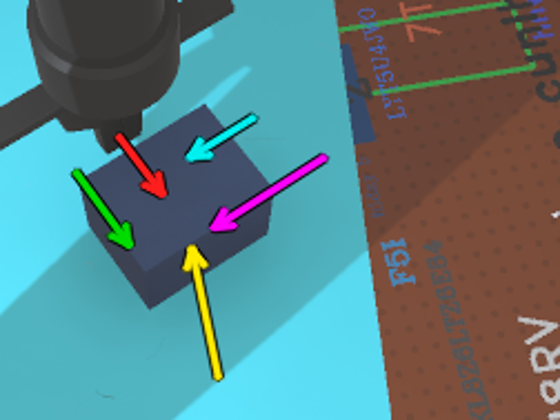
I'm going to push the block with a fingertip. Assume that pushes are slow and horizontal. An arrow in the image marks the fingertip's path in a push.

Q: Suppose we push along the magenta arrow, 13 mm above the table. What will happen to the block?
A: It slides, and turns clockwise by about 20° (seen from above).

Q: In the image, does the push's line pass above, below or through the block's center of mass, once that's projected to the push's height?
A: Below it

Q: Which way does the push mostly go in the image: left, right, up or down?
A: left

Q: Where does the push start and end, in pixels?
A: From (323, 157) to (214, 227)
